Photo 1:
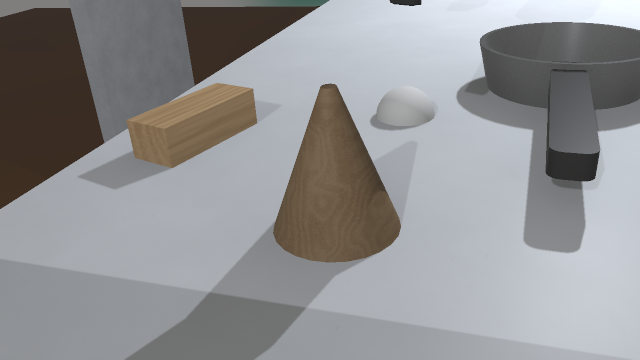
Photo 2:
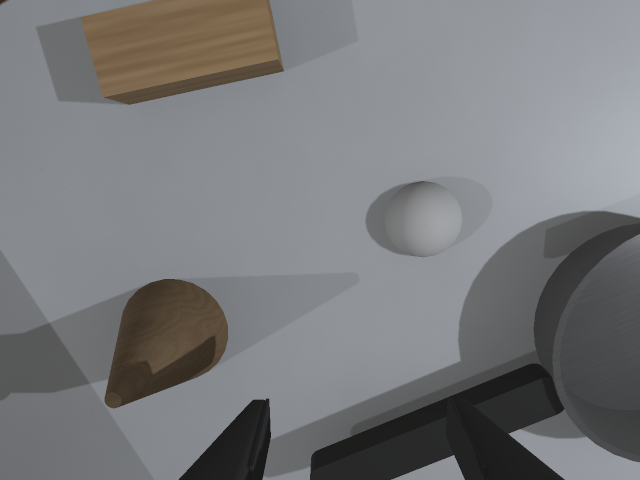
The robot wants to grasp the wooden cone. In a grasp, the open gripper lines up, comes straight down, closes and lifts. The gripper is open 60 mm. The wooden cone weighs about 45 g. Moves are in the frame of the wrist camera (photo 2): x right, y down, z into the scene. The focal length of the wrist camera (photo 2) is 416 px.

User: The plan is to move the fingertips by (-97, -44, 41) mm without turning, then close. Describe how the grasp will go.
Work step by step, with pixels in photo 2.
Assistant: Open fingertips: (61, 279) and (196, 277)
Their height above the table: 45 mm
Way in: clear.
Between the pads: nothing. They close 23 mm to the side of it.
Answer: The fingers miss it, and close on air.
